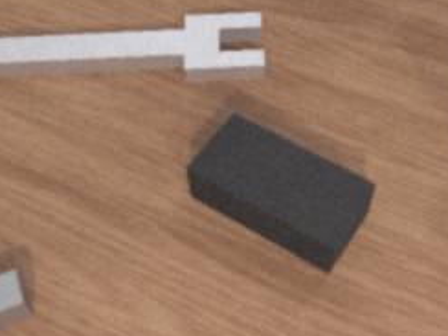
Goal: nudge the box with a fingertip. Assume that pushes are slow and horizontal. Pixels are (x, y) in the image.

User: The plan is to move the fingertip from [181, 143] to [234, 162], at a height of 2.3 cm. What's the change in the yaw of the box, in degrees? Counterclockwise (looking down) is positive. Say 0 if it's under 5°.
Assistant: 0
